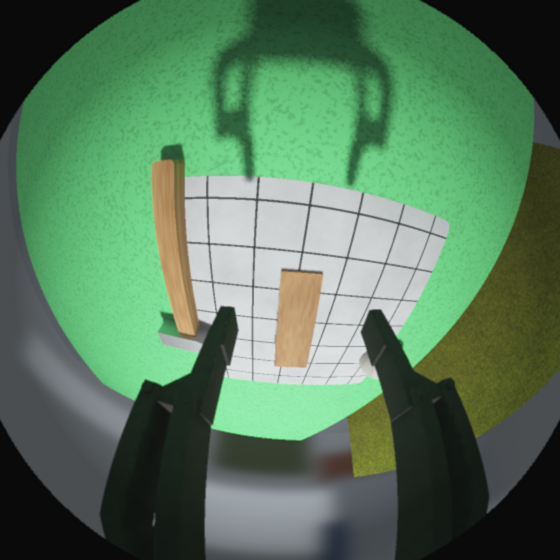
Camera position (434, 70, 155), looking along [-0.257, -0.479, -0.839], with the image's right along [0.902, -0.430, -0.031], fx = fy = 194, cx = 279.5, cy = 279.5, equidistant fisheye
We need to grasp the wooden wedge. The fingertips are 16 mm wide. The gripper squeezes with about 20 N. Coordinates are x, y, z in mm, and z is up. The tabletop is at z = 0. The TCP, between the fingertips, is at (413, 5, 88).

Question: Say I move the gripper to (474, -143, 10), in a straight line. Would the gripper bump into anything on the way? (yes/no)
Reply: no
